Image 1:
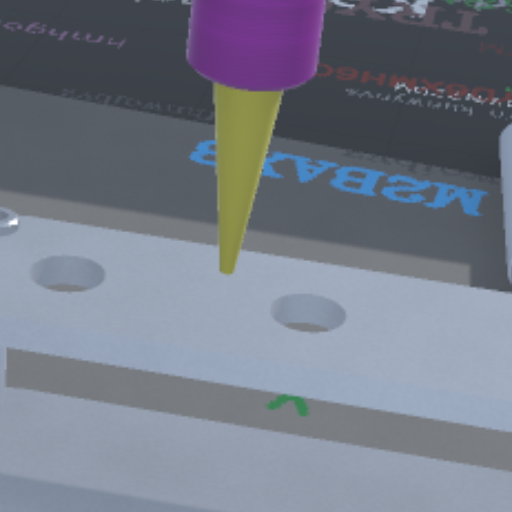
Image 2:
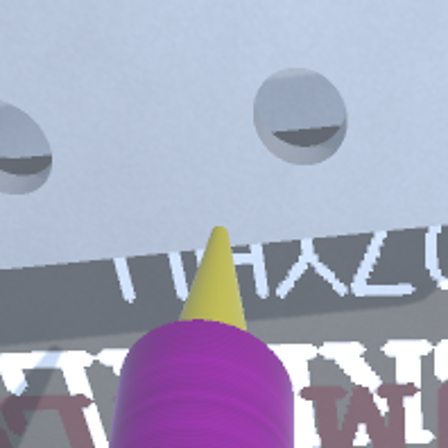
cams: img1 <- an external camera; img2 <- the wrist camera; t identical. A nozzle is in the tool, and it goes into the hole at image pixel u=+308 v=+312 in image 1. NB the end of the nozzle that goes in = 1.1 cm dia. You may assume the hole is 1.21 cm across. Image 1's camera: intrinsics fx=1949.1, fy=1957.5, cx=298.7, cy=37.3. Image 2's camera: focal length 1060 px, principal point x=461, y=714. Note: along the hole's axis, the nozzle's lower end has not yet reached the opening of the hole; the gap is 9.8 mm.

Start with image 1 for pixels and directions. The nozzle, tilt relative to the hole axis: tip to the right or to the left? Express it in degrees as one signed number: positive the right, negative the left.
-1

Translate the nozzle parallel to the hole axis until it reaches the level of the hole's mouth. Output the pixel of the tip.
x=221, y=327

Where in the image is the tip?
x=226, y=270

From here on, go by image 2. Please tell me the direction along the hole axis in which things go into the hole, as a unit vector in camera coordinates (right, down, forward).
[-0.07, -0.80, 0.60]

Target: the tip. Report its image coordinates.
x=220, y=234

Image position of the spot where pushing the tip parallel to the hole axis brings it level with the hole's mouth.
x=224, y=195

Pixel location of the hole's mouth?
x=300, y=118

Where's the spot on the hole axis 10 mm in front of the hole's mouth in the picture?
x=299, y=155

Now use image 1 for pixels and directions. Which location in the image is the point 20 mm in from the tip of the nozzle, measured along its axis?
x=241, y=151

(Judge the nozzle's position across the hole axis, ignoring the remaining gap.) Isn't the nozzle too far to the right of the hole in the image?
No

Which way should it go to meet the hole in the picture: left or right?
Right

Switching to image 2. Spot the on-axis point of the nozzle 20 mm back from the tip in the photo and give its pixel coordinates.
x=213, y=322

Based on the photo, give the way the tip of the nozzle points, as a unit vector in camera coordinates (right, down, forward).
[-0.10, -0.80, 0.60]

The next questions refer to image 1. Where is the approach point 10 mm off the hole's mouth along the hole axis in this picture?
x=314, y=255

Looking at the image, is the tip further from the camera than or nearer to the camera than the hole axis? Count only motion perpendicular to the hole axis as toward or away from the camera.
nearer

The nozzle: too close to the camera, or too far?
Too close

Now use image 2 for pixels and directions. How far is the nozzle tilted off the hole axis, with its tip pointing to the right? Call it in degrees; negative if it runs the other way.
-1

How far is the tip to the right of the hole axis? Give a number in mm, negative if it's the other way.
-9.0

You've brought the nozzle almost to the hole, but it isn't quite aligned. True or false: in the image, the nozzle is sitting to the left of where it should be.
True
